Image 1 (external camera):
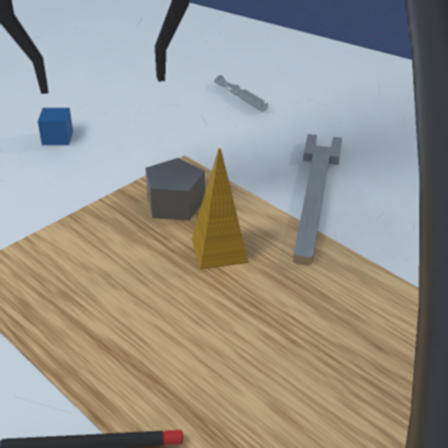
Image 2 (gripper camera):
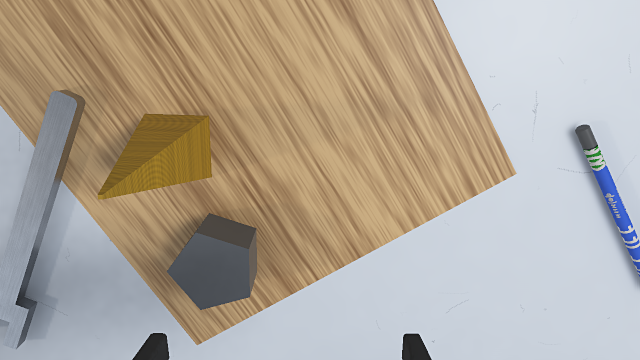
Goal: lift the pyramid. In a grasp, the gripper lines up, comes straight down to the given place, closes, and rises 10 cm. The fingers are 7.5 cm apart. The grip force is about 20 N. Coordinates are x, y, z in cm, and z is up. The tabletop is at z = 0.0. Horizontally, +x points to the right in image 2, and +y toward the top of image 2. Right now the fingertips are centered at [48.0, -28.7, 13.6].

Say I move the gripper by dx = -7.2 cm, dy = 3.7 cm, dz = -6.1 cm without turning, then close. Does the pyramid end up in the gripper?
Yes.

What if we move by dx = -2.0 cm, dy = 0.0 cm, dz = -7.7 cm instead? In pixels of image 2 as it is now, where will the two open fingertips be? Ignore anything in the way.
[181, 242] and [331, 242]

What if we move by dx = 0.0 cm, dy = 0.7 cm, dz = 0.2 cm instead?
[163, 333] and [405, 333]
